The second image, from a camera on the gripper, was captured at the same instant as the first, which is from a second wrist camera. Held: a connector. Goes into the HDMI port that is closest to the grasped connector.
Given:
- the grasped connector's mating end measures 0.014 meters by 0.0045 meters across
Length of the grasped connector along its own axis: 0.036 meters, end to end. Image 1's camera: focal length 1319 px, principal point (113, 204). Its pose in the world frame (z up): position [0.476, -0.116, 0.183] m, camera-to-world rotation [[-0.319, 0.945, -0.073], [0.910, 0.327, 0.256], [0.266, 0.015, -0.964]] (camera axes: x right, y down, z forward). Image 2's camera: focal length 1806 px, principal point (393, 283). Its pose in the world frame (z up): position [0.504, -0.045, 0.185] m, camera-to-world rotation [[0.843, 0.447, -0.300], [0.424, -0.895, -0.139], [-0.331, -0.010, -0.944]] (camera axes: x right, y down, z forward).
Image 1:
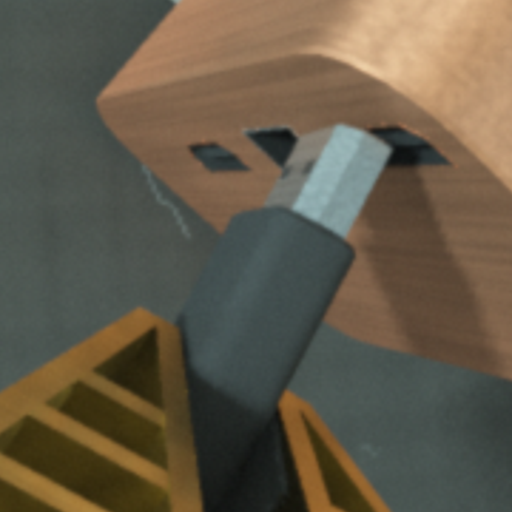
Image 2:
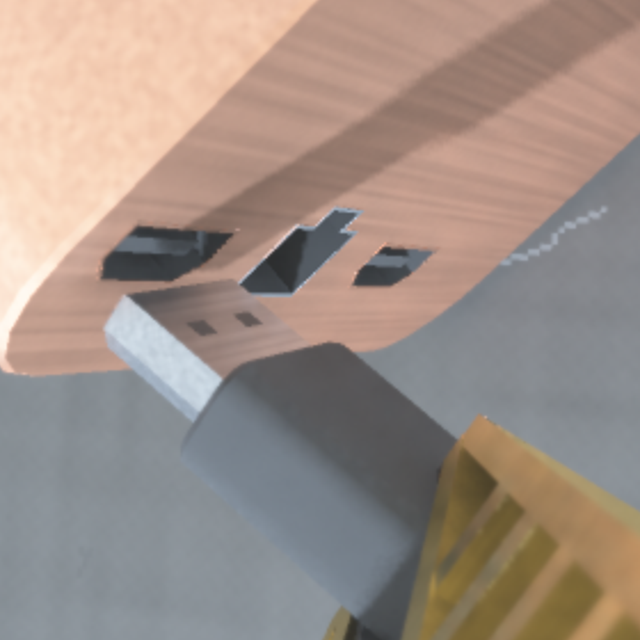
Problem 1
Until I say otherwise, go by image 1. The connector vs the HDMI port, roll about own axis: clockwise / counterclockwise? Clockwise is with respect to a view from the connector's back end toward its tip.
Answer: Counterclockwise
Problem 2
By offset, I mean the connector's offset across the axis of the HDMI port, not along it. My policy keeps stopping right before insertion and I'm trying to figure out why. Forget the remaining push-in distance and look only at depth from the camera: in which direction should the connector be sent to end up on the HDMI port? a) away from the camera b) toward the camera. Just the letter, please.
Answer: b
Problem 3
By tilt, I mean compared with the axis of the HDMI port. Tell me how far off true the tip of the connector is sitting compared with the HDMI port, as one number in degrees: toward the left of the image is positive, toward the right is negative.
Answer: 10°
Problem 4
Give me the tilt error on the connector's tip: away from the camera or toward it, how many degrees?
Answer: Toward the camera, 3°
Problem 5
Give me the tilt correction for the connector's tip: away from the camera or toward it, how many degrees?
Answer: Away from the camera, 3°
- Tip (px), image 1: (341, 140)
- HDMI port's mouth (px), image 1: (391, 147)
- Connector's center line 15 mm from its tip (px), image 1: (261, 290)
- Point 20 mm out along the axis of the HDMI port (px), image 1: (249, 325)
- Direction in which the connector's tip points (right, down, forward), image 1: [0.48, -0.87, 0.13]
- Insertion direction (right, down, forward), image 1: [0.63, -0.76, 0.16]
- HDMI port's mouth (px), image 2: (162, 255)
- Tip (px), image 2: (161, 310)
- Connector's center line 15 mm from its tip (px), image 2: (328, 454)
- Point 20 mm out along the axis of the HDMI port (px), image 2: (353, 492)
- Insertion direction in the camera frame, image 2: [-0.63, -0.74, 0.23]
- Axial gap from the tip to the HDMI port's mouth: 2.0 mm
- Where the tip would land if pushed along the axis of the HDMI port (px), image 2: (143, 288)
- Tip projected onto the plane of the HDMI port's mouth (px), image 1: (355, 123)
